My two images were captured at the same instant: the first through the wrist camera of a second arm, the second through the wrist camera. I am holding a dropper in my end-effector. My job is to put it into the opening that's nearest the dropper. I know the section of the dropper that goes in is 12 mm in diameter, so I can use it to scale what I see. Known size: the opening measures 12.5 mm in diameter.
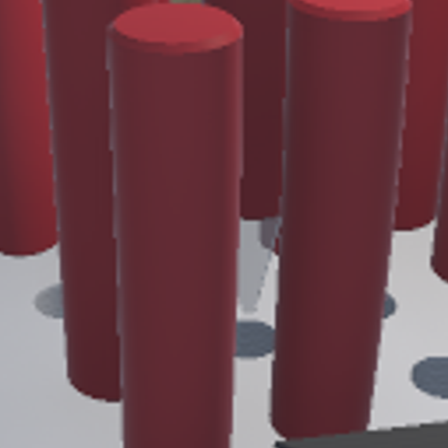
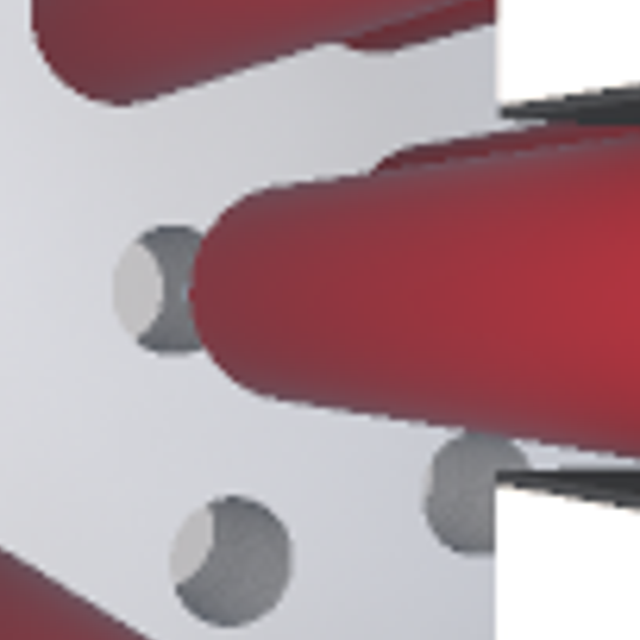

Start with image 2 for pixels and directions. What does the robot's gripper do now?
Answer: It's lined up and straight, so guide it straight in.
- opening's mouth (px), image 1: (247, 338)
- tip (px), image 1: (248, 309)
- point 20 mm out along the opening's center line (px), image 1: (250, 248)
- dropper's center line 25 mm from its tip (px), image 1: (252, 191)
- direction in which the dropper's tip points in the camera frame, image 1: [0.07, 0.89, 0.46]
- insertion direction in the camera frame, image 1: [0.06, 0.89, 0.45]
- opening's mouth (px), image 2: (174, 290)
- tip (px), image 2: (194, 291)
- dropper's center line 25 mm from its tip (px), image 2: (294, 292)
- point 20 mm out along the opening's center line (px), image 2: (245, 291)
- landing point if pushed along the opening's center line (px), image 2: (173, 291)
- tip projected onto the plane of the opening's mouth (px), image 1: (247, 338)
